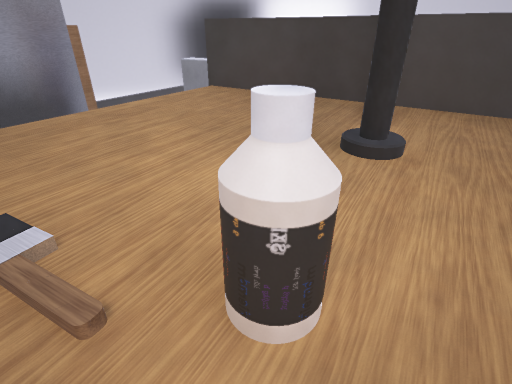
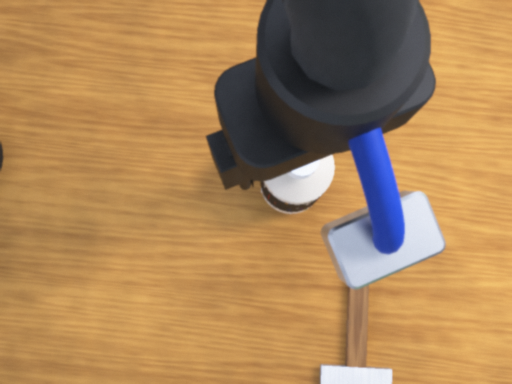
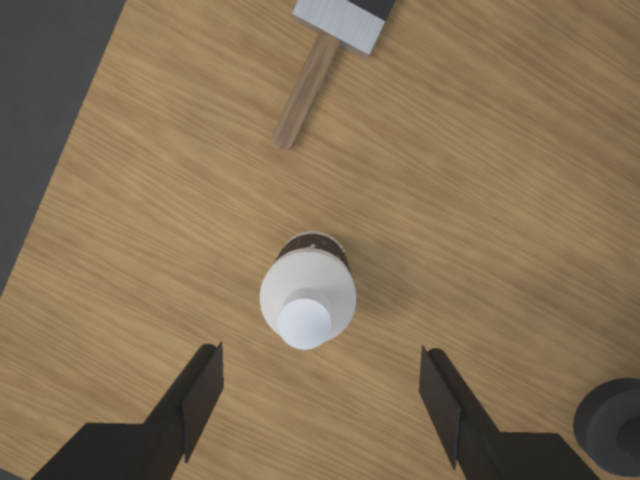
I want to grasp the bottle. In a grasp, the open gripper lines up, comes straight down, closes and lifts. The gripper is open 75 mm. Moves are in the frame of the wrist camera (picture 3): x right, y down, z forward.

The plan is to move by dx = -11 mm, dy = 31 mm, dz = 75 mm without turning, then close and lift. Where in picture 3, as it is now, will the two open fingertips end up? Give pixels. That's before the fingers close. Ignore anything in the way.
[238, 371] and [365, 374]

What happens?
The fingers miss it, and close on air.
